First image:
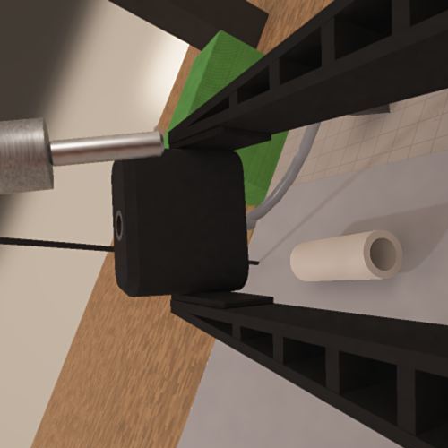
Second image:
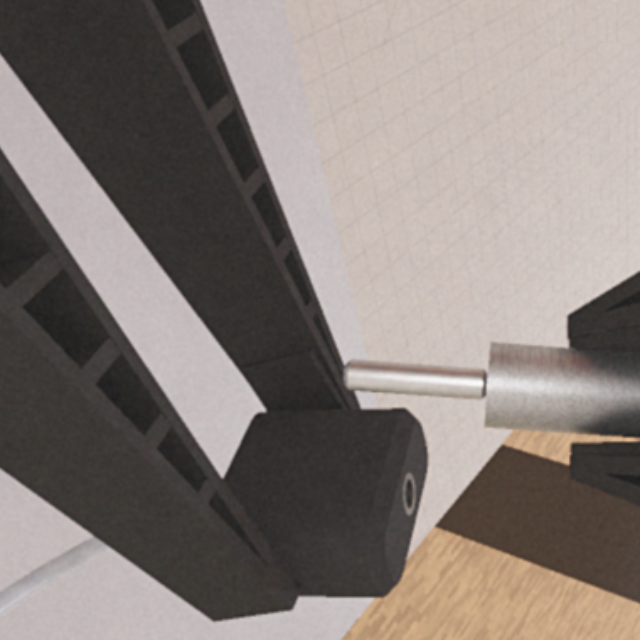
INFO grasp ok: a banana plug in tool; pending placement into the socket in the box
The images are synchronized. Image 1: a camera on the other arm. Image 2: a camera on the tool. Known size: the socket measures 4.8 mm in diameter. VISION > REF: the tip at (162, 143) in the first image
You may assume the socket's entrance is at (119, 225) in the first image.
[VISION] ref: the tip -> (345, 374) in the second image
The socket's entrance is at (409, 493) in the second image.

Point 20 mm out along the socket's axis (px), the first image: (29, 227)
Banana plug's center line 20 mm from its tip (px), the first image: (35, 155)
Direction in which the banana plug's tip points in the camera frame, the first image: [0.99, -0.11, 0.09]
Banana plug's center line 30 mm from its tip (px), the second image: (580, 391)
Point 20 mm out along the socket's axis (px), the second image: (531, 492)
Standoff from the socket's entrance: 0.4 mm
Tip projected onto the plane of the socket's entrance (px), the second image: (342, 374)
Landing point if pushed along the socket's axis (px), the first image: (165, 143)
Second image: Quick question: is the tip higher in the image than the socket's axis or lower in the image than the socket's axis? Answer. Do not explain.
Higher
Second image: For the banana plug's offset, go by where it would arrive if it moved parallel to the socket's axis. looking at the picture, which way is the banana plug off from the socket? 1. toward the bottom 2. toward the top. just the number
2
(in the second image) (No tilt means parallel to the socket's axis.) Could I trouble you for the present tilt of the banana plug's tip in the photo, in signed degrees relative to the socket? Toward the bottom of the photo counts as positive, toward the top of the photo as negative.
-5°
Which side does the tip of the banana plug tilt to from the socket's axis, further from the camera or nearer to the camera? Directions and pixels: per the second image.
Nearer
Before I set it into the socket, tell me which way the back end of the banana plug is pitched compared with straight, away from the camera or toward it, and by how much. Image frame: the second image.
Away from the camera by 11°
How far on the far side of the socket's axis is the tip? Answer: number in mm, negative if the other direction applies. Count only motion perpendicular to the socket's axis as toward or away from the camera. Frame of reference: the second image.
-29.5
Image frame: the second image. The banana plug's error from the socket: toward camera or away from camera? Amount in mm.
Toward camera, 29.5 mm.
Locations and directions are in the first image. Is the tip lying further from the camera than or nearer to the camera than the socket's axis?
Nearer
